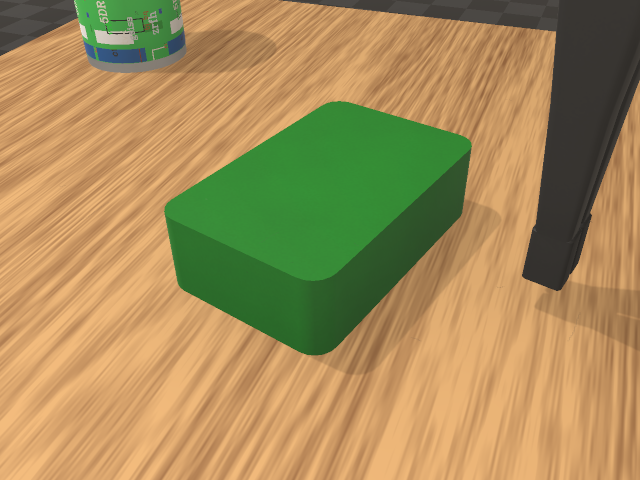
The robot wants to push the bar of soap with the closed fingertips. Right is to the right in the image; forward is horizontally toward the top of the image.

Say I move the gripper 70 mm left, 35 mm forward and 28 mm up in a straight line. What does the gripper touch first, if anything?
The bar of soap
